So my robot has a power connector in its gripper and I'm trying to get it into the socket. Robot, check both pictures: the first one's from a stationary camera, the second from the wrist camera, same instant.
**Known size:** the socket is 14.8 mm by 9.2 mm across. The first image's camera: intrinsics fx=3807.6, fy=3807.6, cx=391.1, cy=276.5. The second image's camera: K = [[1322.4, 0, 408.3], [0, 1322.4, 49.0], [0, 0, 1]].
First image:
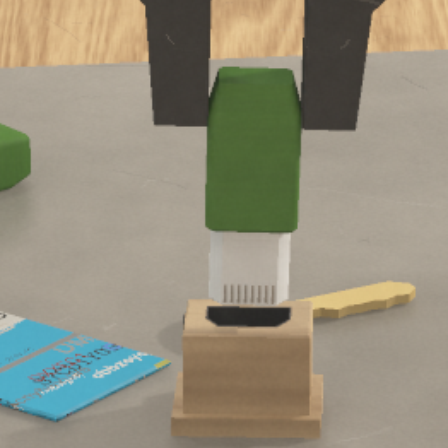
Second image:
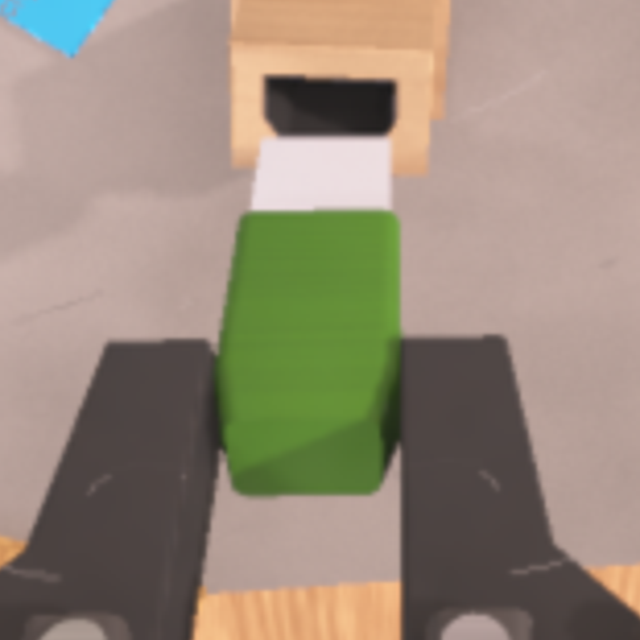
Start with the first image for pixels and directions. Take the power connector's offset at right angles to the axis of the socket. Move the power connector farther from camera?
Yes
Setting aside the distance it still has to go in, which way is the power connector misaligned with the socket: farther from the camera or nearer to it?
Nearer
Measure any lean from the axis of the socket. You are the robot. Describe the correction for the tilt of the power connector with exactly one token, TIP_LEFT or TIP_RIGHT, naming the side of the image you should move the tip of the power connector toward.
TIP_RIGHT
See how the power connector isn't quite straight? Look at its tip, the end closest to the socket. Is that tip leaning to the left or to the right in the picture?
Left
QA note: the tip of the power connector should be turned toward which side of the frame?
Right
